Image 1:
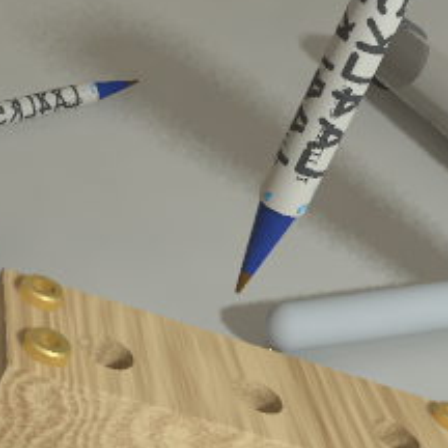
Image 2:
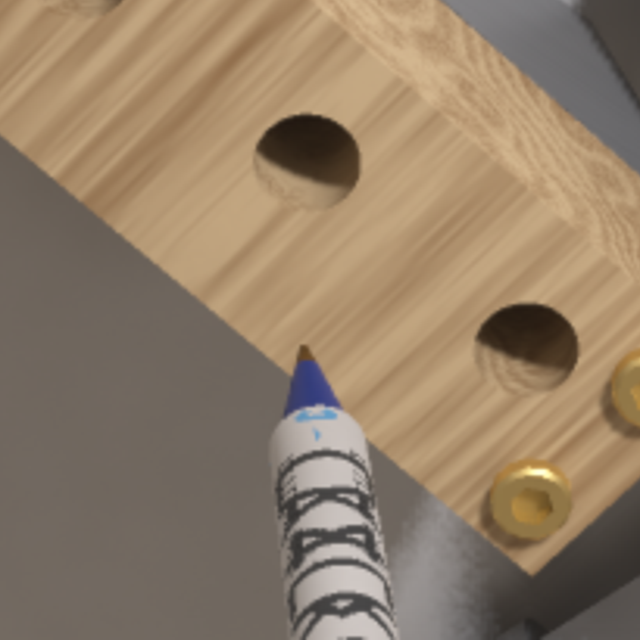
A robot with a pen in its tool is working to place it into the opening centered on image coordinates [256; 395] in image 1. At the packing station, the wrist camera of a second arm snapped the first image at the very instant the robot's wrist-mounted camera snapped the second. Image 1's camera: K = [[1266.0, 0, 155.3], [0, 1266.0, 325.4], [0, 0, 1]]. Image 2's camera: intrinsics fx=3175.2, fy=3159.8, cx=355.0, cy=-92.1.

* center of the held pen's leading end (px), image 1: x=237, y=292
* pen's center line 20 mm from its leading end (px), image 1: x=293, y=177
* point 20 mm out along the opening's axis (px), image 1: x=319, y=285
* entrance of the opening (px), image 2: x=307, y=163
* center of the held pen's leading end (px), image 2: x=303, y=348
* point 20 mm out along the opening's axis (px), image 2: x=303, y=273
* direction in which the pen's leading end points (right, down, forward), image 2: [-0.08, -0.33, 0.94]
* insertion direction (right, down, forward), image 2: [0.00, -0.33, 0.94]
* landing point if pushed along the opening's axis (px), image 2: x=305, y=284
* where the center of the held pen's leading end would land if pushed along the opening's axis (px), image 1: x=204, y=352
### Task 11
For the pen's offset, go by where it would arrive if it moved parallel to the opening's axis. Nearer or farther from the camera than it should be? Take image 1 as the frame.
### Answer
farther
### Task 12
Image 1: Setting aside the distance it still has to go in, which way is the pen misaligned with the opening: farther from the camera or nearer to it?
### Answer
Farther
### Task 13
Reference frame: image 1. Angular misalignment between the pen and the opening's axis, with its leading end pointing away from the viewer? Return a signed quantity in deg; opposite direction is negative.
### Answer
4.1
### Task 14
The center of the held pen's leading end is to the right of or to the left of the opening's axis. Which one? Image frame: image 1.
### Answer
left
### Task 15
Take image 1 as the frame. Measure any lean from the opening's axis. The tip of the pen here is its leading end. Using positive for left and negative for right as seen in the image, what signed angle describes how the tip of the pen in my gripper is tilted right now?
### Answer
-1.7°
